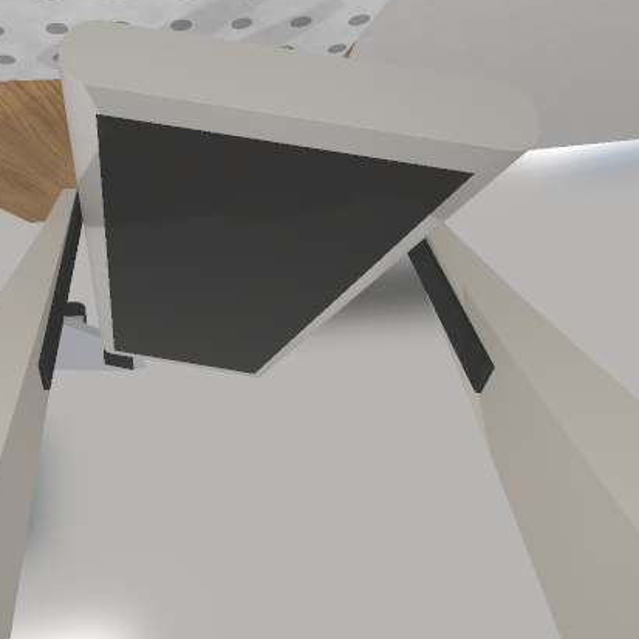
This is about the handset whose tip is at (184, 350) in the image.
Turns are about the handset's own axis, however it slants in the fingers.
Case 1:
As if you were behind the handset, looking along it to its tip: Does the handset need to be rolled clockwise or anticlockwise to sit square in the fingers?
anticlockwise
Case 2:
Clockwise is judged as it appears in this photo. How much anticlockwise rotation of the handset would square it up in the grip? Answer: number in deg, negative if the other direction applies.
+8
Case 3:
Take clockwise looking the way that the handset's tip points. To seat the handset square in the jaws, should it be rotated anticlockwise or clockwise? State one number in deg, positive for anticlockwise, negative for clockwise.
+8
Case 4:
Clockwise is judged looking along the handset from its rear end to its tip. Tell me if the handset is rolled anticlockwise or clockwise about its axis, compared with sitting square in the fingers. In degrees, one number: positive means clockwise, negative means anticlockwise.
+8
